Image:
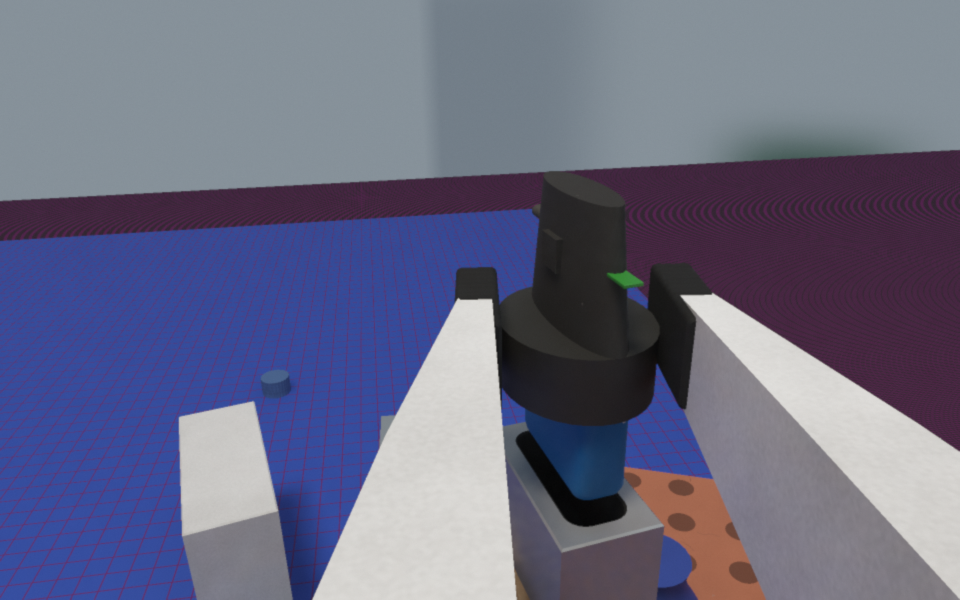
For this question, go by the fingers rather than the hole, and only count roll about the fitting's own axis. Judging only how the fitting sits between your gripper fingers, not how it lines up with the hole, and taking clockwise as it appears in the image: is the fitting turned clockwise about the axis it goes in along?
No

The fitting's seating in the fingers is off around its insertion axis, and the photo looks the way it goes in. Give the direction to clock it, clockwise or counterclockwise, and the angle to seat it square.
clockwise, 17°

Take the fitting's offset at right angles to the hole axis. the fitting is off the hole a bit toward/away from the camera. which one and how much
away, 1 mm

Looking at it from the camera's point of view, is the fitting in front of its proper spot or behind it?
behind

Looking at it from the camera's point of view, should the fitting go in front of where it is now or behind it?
front
